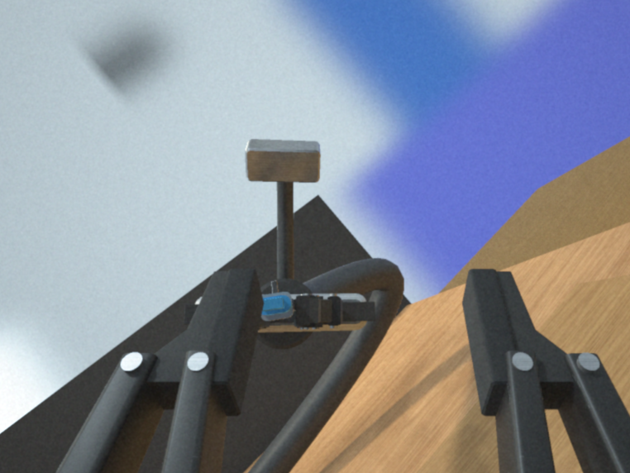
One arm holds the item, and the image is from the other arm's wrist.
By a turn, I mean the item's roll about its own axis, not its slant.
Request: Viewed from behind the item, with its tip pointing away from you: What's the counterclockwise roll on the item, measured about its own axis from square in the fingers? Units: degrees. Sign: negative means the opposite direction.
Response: -8
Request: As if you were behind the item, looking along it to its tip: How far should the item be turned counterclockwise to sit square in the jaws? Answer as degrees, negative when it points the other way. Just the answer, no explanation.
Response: 8
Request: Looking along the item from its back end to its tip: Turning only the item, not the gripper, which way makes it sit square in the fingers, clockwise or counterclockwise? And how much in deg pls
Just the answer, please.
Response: 8 degrees counterclockwise
